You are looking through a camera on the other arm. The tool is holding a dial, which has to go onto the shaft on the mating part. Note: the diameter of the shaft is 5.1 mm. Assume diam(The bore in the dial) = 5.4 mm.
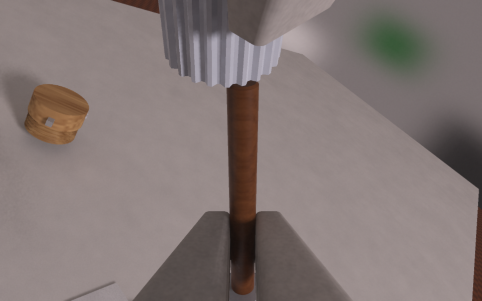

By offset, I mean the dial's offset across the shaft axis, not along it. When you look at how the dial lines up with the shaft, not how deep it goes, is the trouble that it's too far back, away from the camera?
Yes
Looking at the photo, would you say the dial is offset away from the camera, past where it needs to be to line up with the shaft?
Yes
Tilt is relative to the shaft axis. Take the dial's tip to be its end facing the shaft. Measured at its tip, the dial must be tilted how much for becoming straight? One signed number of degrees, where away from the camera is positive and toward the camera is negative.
-17°
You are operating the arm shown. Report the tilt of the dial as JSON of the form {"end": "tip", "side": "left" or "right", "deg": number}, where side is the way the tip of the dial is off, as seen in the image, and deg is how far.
{"end": "tip", "side": "left", "deg": 3}
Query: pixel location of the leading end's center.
(222, 49)
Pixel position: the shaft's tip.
(242, 81)
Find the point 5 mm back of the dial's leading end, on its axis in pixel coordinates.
(223, 19)
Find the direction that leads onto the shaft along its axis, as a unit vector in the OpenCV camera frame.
[0.00, 0.84, 0.54]
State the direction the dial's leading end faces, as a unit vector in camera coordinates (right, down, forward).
[-0.06, 0.65, 0.76]
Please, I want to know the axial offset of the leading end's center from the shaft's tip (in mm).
4.8 mm
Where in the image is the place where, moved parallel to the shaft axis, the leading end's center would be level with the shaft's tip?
(223, 80)
